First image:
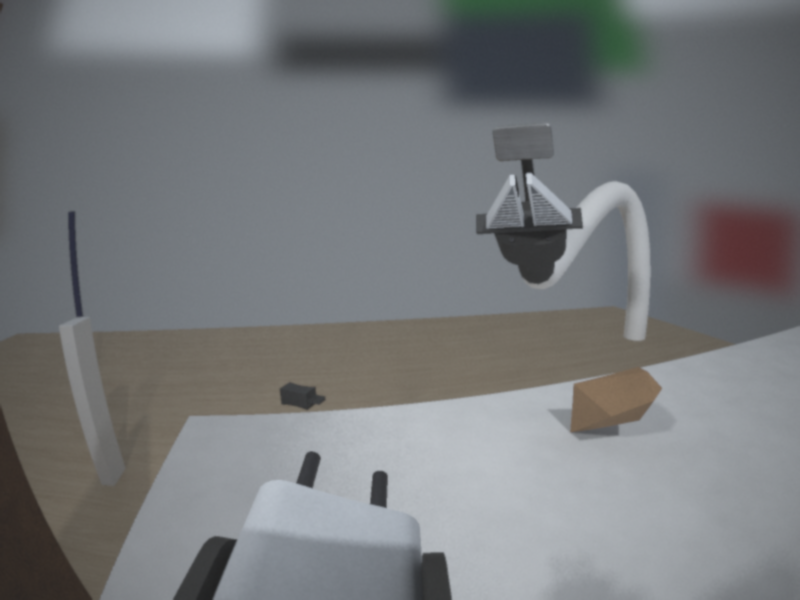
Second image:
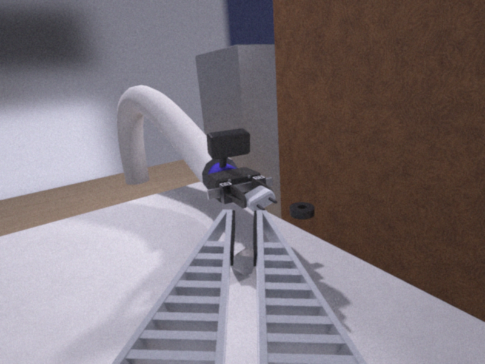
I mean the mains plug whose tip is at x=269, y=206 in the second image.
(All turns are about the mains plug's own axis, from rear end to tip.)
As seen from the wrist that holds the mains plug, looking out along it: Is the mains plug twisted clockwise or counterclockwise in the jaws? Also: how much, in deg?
Clockwise, 18 deg

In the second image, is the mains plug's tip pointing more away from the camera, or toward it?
Toward

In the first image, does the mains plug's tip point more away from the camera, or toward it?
Away
